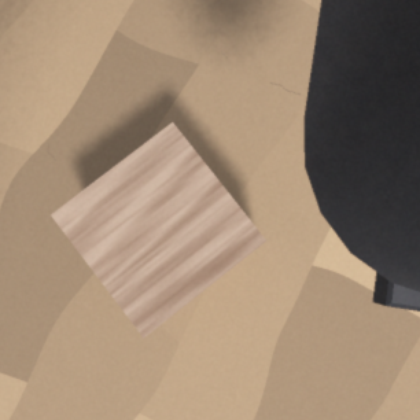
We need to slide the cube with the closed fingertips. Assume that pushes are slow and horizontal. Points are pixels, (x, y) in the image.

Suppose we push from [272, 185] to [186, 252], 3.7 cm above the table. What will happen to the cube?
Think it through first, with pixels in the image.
In the image, it goes mostly left.
The center of mass is at [168, 232].
The push's line passes below the center of mass.
Pushing left, below the center of mass, turns it clockwise.
Answer: It slides, and turns clockwise by about 45° (seen from above).
